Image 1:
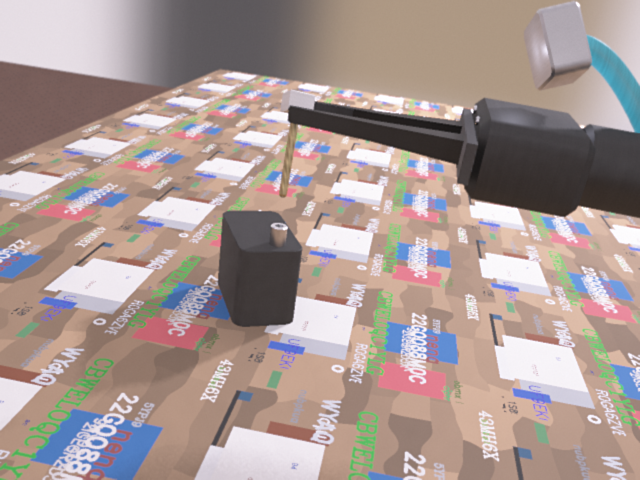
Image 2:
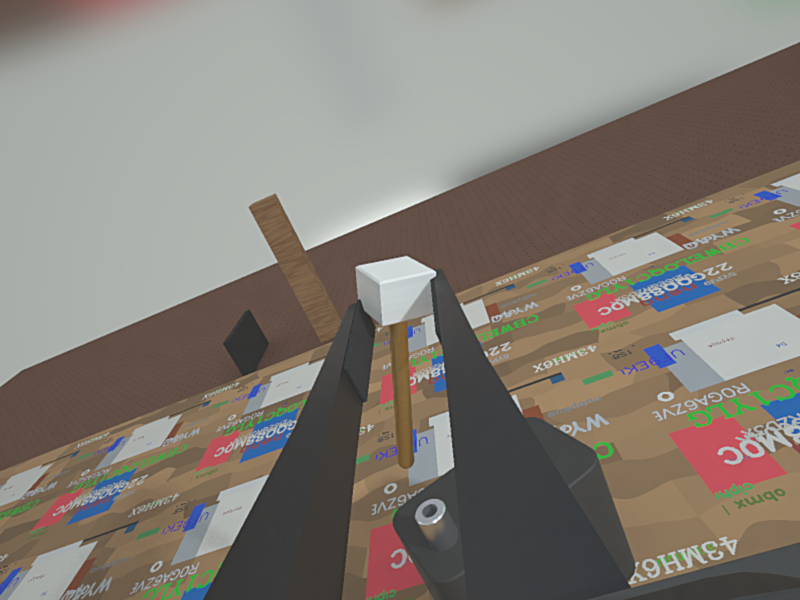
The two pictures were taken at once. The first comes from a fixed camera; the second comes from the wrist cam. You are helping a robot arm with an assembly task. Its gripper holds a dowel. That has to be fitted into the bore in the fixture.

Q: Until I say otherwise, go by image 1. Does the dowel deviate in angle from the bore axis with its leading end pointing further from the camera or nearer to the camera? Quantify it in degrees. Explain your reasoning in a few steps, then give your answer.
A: If it were straight, the dowel would be seen about 71° from end-on
It's seen about 91° from end-on
Its top leans 91 - 71 = 20° further from the camera, so its leading end points nearer to the camera
So: 20 degrees nearer

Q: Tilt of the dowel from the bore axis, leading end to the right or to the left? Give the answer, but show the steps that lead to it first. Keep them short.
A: Leading end at (282, 197)
50 mm back along its center line: (295, 117)
If it were straight, that would be at (291, 118)
The difference has a component of 4.1 px to the right
At about 1.66 px/mm, that's 4.1 / 1.66 = 2.5 mm
Its top leans asin(2.5 / 50) = 3° that way, so its leading end points to the left
So: Left

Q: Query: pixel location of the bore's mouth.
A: (279, 225)

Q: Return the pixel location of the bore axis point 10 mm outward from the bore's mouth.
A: (280, 211)

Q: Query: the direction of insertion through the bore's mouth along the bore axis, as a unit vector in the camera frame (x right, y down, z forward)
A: [-0.13, 0.92, 0.38]

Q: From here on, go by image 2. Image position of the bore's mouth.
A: (429, 510)

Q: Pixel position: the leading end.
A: (406, 466)

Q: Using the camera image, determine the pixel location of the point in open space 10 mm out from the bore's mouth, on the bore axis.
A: (417, 488)

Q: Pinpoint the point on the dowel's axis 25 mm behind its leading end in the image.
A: (402, 397)

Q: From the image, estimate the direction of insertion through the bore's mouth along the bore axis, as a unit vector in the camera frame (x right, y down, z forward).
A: [0.40, 0.85, 0.34]

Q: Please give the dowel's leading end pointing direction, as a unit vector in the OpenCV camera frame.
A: [0.05, 0.93, 0.37]

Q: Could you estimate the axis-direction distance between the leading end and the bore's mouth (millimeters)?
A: 18.9

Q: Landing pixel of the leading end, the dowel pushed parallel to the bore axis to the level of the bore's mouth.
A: (429, 510)

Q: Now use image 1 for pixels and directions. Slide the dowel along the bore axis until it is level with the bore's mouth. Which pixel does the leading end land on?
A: (279, 225)

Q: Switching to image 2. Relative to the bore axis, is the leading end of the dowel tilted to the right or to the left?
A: Left

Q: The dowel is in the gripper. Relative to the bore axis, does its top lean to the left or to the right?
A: Right

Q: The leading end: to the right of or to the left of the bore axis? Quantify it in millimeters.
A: 0.1 mm left
